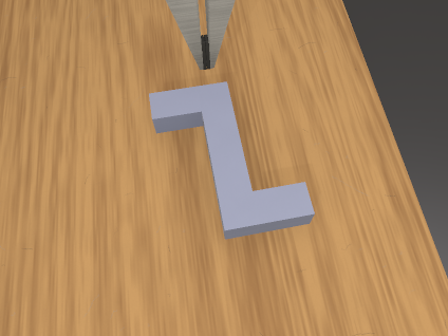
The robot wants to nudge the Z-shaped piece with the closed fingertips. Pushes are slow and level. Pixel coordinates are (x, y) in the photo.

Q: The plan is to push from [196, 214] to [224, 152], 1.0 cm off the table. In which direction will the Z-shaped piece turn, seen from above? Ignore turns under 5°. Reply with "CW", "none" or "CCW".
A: CCW
